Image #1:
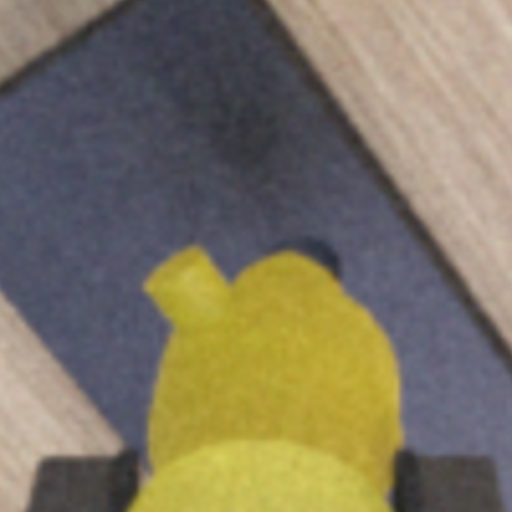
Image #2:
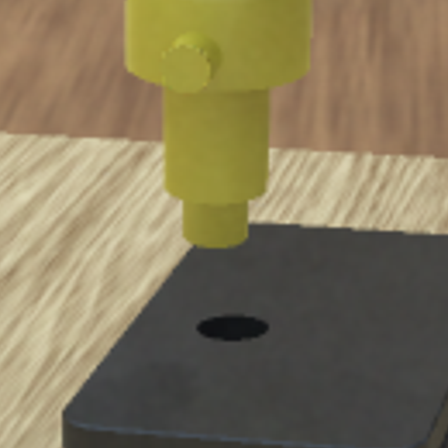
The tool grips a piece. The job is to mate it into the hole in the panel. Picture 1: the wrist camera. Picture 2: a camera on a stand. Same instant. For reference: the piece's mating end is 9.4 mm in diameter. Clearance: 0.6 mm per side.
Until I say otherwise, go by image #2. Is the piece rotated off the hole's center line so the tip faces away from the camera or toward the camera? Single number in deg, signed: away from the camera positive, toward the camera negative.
+2

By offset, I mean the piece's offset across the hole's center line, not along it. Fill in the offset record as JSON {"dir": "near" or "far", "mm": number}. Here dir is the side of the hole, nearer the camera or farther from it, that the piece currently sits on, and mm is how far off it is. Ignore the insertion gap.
{"dir": "near", "mm": 4}

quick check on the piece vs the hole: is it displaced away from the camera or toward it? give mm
toward the camera, 4 mm

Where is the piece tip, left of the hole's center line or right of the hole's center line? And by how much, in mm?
Left, 2 mm

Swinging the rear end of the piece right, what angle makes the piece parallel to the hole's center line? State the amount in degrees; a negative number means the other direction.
-1

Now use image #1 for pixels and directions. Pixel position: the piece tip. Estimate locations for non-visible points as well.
(288, 287)

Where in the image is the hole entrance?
(301, 272)

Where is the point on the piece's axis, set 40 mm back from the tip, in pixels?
(272, 452)

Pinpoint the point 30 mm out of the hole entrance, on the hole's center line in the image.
(302, 378)

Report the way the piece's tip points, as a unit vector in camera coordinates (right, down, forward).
[0.05, -0.39, 0.92]

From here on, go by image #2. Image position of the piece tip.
(214, 237)

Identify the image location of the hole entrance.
(232, 328)

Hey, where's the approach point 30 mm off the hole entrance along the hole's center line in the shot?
(231, 127)

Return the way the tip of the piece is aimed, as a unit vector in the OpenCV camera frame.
[-0.03, 0.96, 0.28]

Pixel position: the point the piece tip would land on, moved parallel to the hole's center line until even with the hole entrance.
(215, 338)

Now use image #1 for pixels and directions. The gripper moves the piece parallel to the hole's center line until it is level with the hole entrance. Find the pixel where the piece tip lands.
(288, 238)

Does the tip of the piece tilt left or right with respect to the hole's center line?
Right

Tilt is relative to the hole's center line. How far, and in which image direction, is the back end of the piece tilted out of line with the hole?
2° to the left

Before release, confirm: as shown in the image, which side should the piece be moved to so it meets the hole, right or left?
Right

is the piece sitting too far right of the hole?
no
